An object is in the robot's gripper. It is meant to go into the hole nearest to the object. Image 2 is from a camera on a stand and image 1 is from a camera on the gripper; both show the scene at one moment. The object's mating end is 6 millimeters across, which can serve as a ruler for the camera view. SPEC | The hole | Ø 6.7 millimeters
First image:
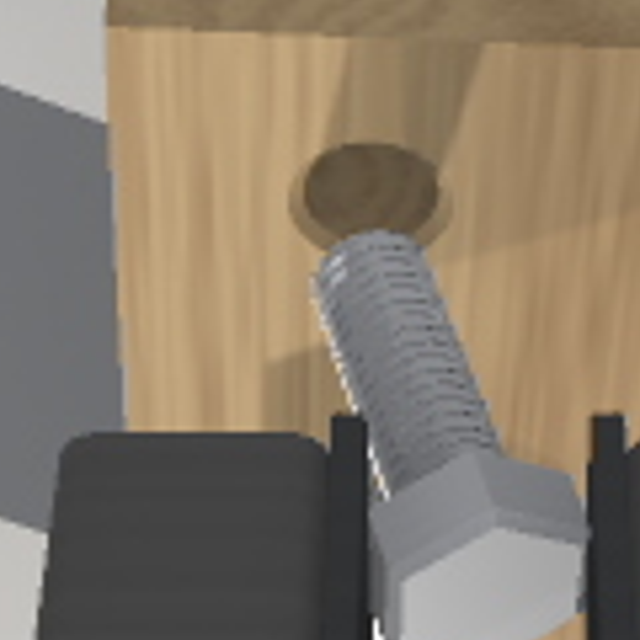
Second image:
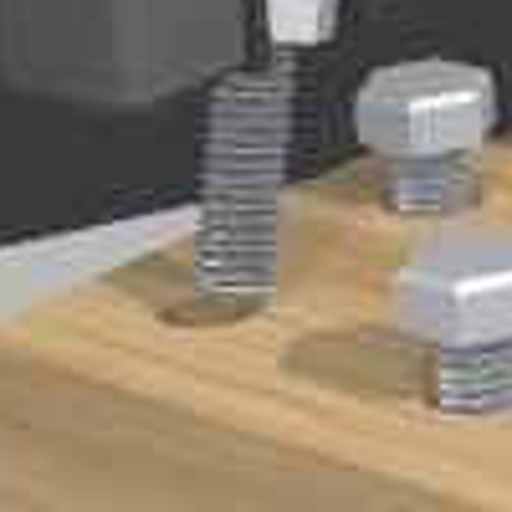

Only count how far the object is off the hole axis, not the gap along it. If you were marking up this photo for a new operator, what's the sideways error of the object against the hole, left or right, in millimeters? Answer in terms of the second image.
Right, 2 mm

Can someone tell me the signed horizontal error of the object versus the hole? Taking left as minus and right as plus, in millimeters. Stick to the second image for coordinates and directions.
+2 mm

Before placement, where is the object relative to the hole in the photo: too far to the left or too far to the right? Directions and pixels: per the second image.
It's too far to the right.

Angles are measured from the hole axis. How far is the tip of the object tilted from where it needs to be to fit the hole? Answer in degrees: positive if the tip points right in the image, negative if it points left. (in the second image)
-11°

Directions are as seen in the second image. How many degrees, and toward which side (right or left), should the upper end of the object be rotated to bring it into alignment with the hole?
11° to the left

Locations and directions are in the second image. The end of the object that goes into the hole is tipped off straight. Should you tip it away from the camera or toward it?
away

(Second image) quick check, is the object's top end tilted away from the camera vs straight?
yes

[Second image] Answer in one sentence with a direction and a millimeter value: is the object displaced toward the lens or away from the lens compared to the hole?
It is displaced 2 mm toward the lens.

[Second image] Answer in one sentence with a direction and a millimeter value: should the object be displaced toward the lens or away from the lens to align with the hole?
It should be displaced 2 mm away from the lens.

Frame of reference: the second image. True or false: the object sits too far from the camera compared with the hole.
False
